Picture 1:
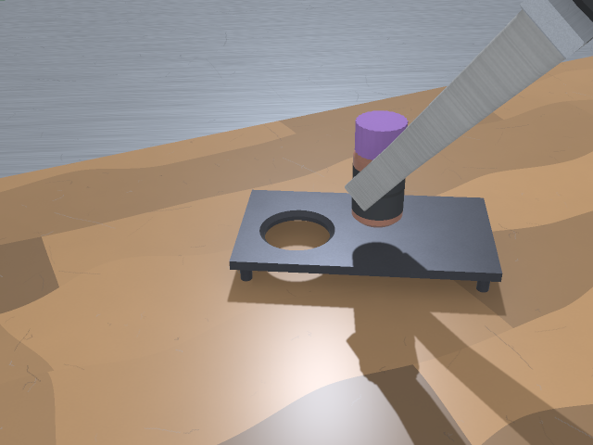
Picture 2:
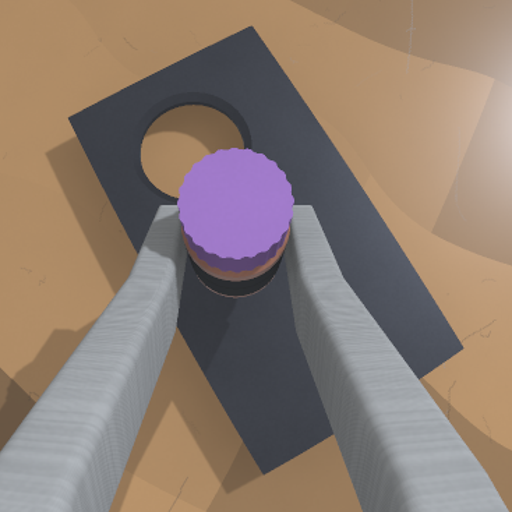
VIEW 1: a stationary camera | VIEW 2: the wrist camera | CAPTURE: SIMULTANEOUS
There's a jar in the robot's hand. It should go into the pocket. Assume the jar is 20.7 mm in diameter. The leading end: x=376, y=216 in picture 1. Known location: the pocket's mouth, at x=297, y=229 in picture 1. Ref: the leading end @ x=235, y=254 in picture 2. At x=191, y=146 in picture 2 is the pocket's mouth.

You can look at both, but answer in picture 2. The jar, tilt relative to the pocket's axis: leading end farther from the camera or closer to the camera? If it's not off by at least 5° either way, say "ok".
ok

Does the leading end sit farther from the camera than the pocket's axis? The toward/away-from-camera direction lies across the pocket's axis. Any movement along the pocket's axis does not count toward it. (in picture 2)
No

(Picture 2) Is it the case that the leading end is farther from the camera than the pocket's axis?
No

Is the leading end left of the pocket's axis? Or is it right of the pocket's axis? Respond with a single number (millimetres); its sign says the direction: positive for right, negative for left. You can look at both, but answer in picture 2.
8

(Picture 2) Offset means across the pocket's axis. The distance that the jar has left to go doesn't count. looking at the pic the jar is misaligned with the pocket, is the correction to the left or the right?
to the left
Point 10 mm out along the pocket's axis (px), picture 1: x=296, y=209
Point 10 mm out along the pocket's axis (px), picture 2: x=188, y=131
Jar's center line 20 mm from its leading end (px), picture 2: x=235, y=234
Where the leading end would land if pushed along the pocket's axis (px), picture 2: x=235, y=264
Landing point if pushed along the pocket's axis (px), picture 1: x=375, y=239
